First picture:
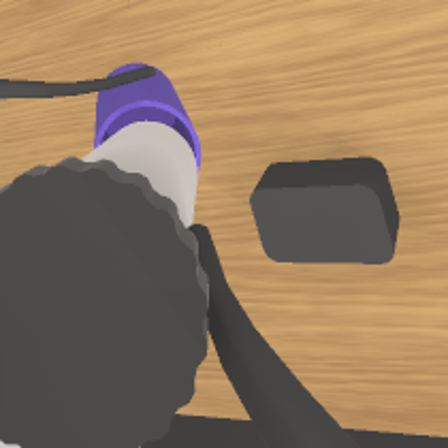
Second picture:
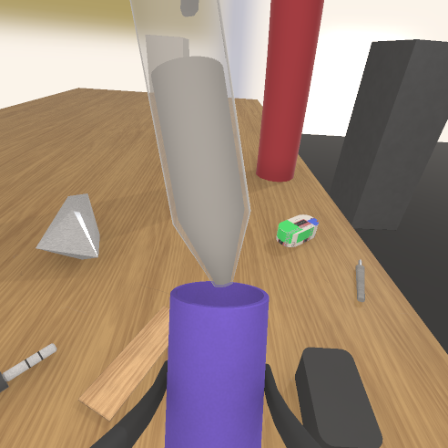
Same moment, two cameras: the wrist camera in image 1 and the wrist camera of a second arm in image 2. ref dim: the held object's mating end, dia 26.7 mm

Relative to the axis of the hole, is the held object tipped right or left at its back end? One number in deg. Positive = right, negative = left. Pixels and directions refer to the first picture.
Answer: -7

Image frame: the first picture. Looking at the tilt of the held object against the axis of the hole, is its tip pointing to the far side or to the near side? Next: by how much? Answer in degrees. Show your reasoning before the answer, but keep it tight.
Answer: Tip at [155, 159]
50 mm back along its center line: [138, 190]
If it were straight, that would be at [172, 228]
The difference has a component of 42.8 px to the near side
At about 4.37 px/mm, that's 42.8 / 4.37 = 9.8 mm
Its back end leans asin(9.8 / 50) = 11° that way, so its tip points to the far side
Answer: far side, 11°

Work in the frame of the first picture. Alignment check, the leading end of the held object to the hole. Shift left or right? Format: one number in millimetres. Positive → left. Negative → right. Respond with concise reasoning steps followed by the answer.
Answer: Tip at [155, 159], hole at [147, 155]
Gap along the axis ≈ 2.4 mm
Pushed straight in, it lands at [154, 156]
Its miss has a component of 7.1 px right
Scale that way ≈ 3.2 px/mm
Offset = 7.1 / 3.2 = 2.2 mm
Answer: 2.2

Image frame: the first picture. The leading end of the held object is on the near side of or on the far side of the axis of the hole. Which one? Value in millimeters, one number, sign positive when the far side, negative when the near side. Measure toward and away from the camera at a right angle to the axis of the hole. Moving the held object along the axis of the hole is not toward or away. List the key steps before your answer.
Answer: The first picture: tip at [155, 159], hole at [147, 155]
The second picture: tip at [223, 283], hole at [220, 292]
Let g be the gap along the axis, d the offset away from the first picture's camera, and s the offset to the right in the first picture
s ≈ 2.2 mm
In the first picture it looks 1.5 mm out along the axis: 0.3 g + 0.95 d - 0.02 s = 1.5
In the second picture it looks 2.9 mm out along the axis: 0.96 g - 0.02 d + 0.26 s = 2.9
Solving: g = 2.4 mm, d = 0.9 mm
Answer: 0.9
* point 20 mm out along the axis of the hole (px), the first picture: [151, 178]
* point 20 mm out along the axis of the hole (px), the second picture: [222, 234]
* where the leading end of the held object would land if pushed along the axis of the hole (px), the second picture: [222, 290]

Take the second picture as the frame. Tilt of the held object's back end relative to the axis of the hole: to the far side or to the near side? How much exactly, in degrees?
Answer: near side, 6°
